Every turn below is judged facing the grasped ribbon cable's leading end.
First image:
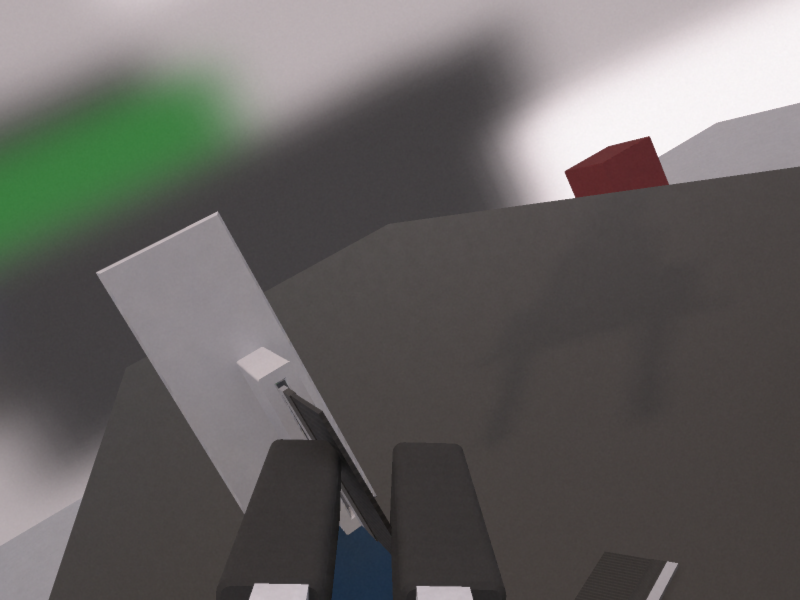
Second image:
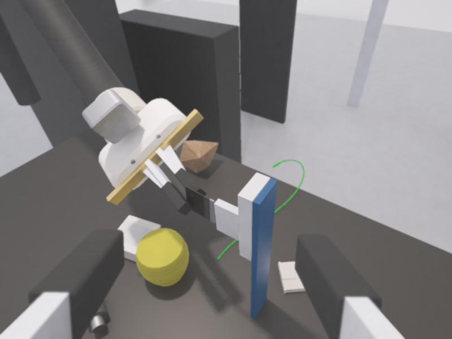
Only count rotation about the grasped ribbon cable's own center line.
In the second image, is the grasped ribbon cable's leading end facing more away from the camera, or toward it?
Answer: toward
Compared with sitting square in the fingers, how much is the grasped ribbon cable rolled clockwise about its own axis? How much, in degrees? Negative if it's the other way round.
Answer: 32.6
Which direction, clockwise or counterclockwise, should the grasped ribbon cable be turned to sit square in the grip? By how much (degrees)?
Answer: counterclockwise, 32.6°
